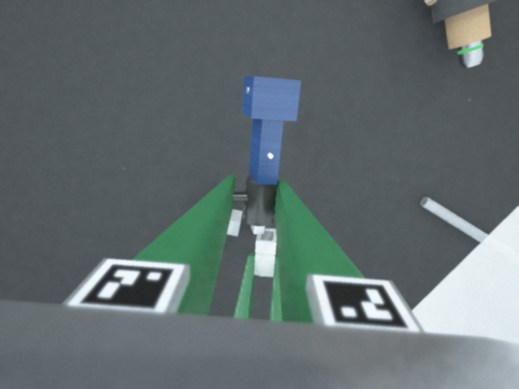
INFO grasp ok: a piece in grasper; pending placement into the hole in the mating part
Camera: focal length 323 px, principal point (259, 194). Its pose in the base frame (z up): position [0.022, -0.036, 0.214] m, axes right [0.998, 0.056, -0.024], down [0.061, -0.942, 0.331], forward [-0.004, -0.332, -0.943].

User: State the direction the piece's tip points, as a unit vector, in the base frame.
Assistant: [-0.02, -1.00, 0.01]
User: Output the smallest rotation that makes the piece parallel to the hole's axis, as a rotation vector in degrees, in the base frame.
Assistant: [7, 0, 2]
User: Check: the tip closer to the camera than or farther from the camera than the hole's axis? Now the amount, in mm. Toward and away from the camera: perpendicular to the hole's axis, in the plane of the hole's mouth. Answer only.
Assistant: 1 mm farther
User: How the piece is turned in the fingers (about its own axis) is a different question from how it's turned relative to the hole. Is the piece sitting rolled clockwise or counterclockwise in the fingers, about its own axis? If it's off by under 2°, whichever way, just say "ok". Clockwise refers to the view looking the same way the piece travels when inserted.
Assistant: counterclockwise
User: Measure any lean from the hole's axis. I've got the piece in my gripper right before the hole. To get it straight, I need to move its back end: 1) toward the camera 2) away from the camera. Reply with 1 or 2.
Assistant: 1
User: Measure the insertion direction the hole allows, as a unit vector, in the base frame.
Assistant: [0.00, -0.99, -0.11]
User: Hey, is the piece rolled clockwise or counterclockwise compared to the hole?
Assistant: counterclockwise
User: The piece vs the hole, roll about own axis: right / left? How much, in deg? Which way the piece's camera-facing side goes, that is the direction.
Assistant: 17° right
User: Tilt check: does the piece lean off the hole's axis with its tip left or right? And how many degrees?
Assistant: 1° left
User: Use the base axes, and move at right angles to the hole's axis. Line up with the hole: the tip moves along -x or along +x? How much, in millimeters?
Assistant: 5 mm +x
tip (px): (257, 230)
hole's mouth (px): (267, 234)
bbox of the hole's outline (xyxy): [260, 229, 273, 240]
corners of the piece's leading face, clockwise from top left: (251, 227), (260, 227), (264, 234), (254, 234)
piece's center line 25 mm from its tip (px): (261, 186)
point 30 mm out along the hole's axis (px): (270, 183)
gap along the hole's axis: 2 mm
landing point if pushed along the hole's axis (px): (257, 233)
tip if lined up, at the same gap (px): (267, 232)
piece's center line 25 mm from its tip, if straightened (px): (260, 188)
